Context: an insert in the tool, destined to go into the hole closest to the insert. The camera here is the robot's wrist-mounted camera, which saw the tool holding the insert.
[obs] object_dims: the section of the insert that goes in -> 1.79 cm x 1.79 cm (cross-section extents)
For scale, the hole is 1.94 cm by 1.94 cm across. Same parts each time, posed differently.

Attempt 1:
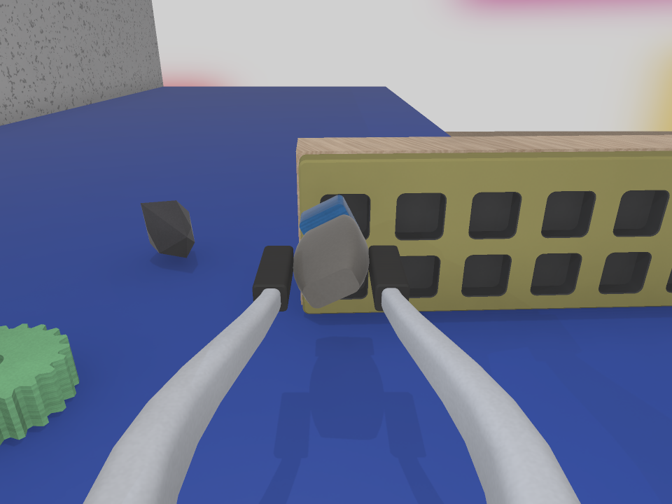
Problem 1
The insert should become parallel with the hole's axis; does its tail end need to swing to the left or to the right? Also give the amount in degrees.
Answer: 2 degrees right

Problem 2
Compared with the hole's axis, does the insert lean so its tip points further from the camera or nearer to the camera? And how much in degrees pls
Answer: 1 degree nearer

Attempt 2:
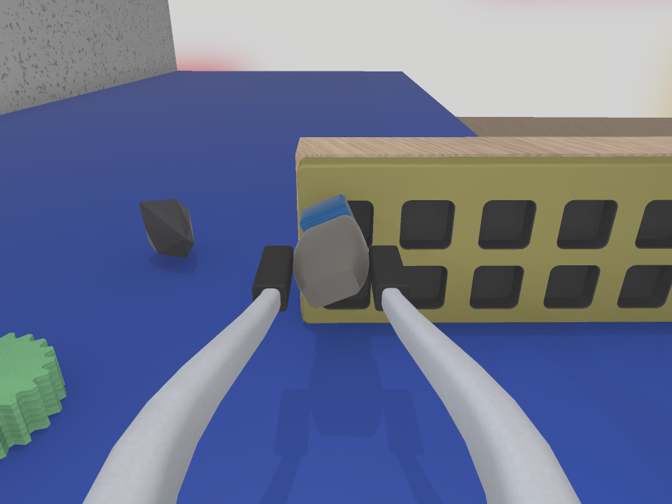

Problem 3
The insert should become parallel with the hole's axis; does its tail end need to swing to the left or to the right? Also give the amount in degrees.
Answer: 0 degrees

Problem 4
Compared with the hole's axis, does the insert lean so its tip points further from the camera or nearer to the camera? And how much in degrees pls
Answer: 0 degrees

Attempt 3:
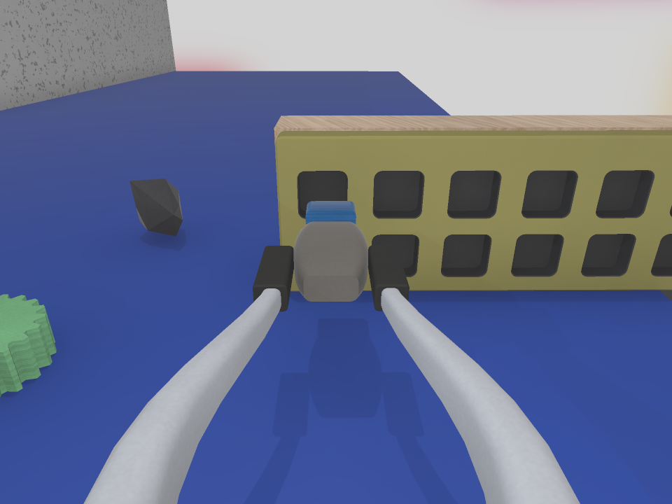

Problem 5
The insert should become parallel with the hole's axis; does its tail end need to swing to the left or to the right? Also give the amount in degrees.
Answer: 0 degrees

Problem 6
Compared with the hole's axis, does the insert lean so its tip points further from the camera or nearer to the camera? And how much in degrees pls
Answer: 0 degrees

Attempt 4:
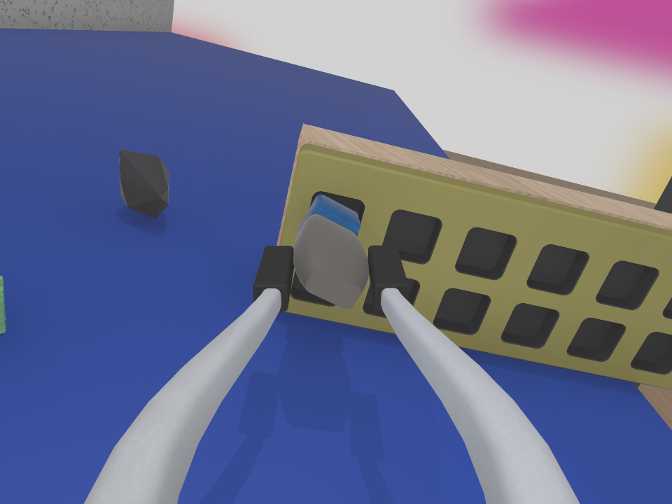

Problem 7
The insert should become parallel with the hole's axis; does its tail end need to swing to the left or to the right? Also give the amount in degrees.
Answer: 2 degrees left

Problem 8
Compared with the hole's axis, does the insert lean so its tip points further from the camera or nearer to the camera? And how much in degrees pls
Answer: 0 degrees

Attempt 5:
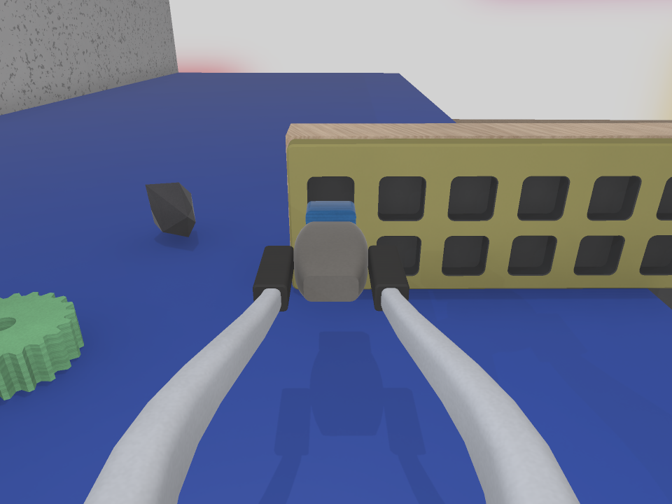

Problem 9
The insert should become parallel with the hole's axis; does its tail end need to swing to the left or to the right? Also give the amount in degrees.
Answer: 0 degrees

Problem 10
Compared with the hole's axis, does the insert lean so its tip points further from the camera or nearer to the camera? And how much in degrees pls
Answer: 0 degrees
